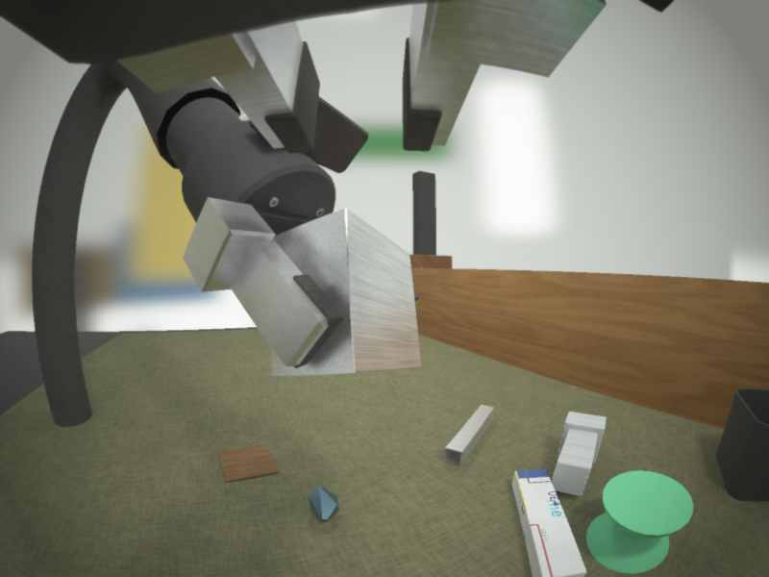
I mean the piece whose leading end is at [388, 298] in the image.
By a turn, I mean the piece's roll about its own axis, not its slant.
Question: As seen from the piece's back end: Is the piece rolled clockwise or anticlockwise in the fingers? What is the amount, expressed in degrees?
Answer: 15 degrees anticlockwise
